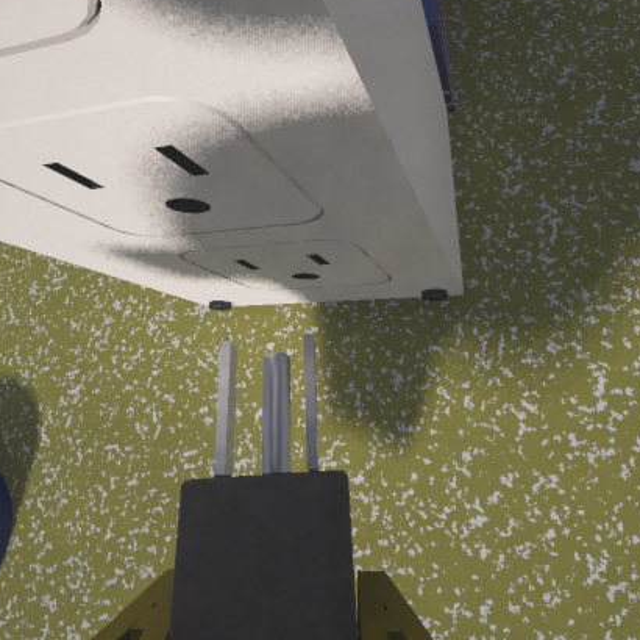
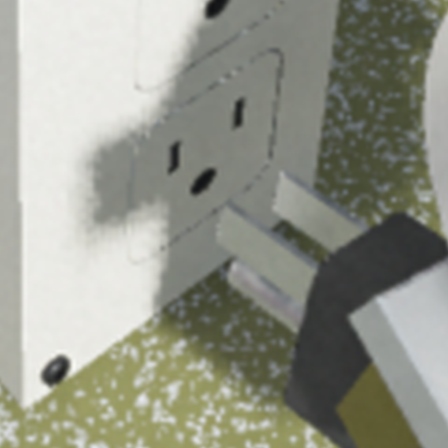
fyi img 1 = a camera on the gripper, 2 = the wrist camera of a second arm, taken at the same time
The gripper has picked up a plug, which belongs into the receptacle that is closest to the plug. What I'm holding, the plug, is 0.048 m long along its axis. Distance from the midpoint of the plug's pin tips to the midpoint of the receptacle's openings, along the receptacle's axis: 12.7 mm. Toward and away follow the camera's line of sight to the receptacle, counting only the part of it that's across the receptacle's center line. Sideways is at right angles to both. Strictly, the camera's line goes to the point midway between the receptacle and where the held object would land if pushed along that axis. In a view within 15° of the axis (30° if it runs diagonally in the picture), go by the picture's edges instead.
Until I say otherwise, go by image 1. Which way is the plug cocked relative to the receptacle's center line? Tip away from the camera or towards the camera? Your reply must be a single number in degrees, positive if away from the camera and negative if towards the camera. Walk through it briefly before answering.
If it were straight, the plug would be seen about 85° from end-on
It's seen about 77° from end-on
Its rear end leans 85 - 77 = 8° towards the camera, so its tip points away from the camera
Answer: 8

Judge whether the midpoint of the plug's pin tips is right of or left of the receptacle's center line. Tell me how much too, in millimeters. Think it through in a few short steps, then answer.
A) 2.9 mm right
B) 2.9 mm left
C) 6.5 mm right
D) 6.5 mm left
Tip at (273, 347), receptacle at (293, 269)
Gap along the axis ≈ 12.7 mm
Pushed straight in, it lands at (276, 272)
Its miss has a component of 16.8 px left
Scale that way ≈ 5.72 px/mm
Offset = 16.8 / 5.72 = 2.9 mm
Answer: B

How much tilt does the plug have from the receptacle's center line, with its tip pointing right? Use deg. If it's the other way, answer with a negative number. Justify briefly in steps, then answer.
Tip at (273, 347)
30 mm back along its center line: (272, 571)
If it were straight, that would be at (262, 566)
The difference has a component of 10.4 px right
At about 7.11 px/mm, that's 10.4 / 7.11 = 1.5 mm
Its rear end leans asin(1.5 / 30) = 3° that way, so its tip points left
Answer: -3

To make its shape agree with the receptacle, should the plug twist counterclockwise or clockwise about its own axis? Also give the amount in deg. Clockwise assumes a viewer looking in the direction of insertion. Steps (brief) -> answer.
Across its tip, its midline runs from (230, 350) to (315, 345)
Matched to the receptacle, that would run from (234, 352) to (312, 342)
So it's rolled about 17° clockwise
Answer: counterclockwise, 17 degrees

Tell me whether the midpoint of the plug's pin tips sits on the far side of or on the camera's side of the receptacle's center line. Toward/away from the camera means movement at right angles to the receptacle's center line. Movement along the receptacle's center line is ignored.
far side

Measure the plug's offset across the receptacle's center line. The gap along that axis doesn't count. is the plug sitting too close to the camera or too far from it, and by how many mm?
too far from the camera, 2.8 mm

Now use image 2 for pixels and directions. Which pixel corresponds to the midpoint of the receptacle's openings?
(205, 157)

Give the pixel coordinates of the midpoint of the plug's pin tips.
(243, 233)

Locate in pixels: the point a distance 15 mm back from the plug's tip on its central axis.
(324, 291)

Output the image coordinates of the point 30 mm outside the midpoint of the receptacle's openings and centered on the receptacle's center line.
(348, 295)

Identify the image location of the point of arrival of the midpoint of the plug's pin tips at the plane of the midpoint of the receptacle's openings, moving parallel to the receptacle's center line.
(185, 176)

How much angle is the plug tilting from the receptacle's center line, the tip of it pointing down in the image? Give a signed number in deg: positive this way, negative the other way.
8
